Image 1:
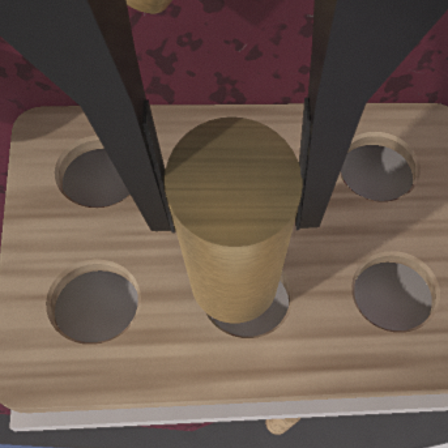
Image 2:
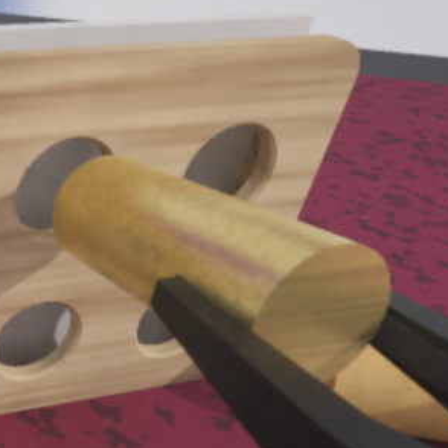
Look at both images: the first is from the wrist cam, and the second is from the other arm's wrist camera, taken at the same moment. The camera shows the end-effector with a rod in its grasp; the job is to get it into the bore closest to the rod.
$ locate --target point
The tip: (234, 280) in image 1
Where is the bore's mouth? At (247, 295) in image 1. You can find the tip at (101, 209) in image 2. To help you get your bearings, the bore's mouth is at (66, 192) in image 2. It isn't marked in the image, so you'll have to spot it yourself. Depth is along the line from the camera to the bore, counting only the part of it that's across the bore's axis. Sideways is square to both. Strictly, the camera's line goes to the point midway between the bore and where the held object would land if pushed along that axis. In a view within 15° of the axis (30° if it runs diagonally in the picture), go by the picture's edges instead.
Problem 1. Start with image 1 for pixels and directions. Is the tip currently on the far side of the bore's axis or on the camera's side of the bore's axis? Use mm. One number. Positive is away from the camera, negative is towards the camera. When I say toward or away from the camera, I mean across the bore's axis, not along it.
0.0
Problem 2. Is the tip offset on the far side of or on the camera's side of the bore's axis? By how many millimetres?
0.0 mm
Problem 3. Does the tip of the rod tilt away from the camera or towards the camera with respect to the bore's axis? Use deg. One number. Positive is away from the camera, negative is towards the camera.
10
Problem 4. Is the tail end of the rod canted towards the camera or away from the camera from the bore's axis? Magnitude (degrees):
Towards, 10°
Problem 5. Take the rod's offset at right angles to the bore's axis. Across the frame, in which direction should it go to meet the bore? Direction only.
right
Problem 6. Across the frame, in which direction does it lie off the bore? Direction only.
left
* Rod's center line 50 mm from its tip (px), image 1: (234, 196)
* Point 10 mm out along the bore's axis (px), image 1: (248, 278)
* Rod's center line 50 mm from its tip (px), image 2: (287, 304)
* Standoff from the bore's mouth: 8.8 mm
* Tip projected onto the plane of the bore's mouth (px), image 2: (80, 191)
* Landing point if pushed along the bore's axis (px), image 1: (235, 295)
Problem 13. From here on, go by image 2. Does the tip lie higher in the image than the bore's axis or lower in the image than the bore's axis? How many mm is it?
Higher, 2.0 mm
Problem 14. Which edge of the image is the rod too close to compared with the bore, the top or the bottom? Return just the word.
top
